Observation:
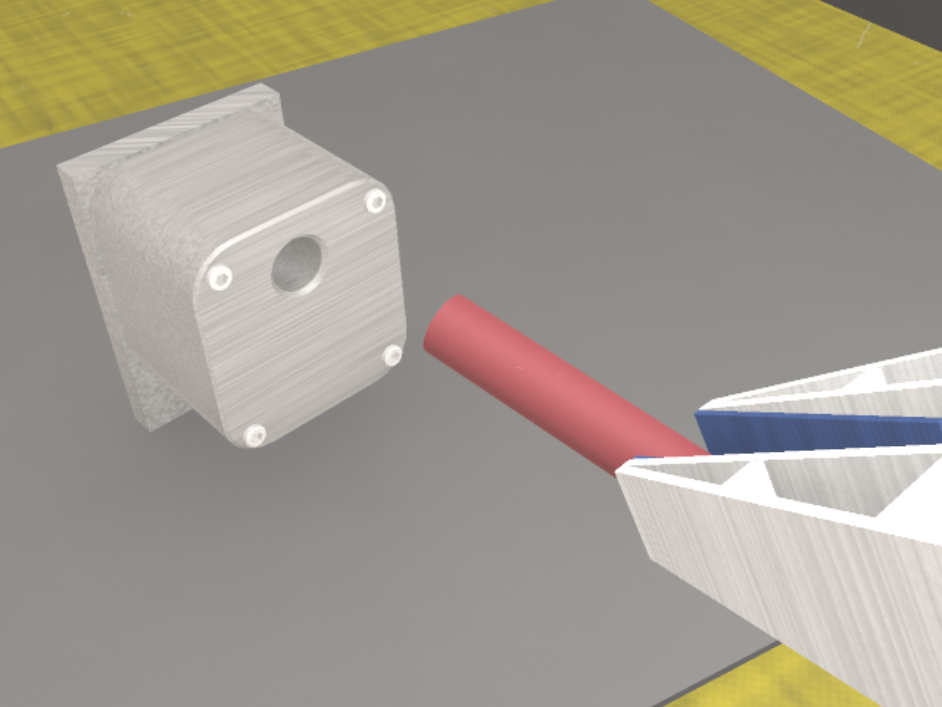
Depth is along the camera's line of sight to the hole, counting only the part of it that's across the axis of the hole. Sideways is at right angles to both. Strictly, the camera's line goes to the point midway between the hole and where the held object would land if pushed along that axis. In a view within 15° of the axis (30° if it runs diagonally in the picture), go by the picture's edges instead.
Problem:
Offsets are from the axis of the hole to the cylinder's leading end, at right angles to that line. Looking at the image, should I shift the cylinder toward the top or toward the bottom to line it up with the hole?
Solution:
Shift it toward the bottom of the image.
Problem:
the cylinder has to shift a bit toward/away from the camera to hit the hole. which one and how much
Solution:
away, 9.0 mm
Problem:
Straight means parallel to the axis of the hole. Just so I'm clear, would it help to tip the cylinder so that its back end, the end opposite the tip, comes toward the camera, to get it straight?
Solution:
Yes
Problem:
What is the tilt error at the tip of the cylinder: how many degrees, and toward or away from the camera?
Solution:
17° toward the camera
